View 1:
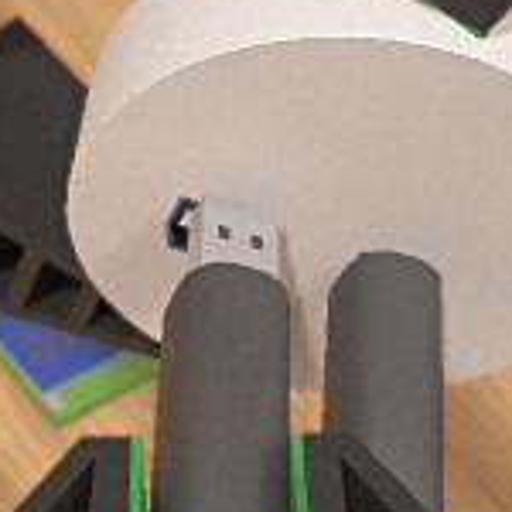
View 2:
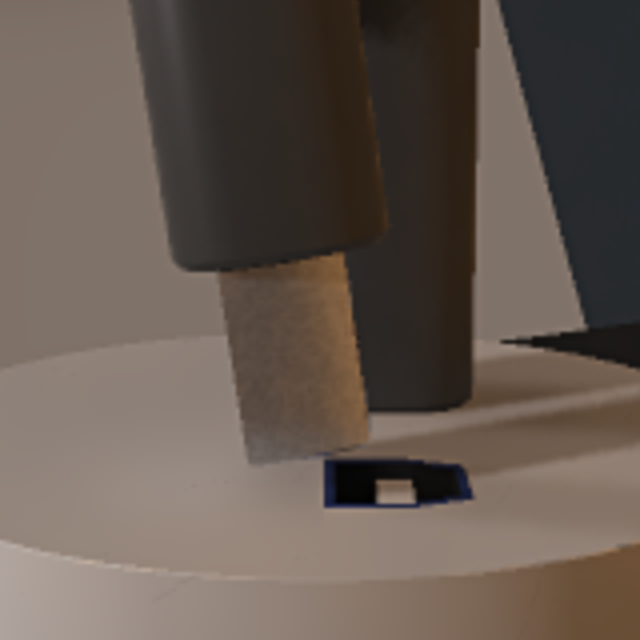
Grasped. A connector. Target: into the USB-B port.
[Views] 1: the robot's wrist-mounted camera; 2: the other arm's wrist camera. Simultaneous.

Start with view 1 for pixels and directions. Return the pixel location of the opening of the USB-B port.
(209, 232)
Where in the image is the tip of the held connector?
(228, 223)
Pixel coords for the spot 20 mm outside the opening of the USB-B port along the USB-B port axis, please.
(189, 388)
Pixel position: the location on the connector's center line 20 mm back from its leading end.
(223, 368)
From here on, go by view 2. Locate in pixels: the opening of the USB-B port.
(396, 482)
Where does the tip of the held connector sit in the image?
(311, 441)
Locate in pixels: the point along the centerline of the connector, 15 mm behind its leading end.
(274, 200)
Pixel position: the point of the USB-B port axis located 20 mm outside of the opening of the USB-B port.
(399, 156)
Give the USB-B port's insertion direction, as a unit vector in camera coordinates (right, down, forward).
[0.00, 0.98, 0.18]
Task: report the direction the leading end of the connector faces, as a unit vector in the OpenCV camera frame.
[0.15, 0.98, 0.16]
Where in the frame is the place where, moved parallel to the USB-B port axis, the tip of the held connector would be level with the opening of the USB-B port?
(311, 479)
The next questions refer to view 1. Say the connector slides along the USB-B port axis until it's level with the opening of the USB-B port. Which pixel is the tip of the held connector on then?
(230, 205)
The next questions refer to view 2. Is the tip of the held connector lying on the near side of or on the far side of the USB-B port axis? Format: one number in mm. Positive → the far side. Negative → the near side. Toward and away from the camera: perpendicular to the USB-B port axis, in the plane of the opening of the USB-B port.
0.4
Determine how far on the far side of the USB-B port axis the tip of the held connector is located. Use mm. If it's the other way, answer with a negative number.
0.4
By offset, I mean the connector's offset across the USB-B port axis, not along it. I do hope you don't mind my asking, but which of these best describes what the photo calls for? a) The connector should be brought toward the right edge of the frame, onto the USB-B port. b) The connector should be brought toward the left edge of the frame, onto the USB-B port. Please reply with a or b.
a
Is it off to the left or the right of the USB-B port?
left
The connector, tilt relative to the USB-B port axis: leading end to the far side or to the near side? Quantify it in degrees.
1° to the near side
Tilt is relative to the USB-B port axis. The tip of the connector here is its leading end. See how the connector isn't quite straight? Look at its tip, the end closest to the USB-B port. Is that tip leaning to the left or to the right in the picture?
Right
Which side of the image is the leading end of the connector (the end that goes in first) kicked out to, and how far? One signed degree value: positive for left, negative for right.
-8°
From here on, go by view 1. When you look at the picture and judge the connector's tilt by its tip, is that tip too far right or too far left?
The tip is too far left.
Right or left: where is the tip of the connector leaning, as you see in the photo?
left
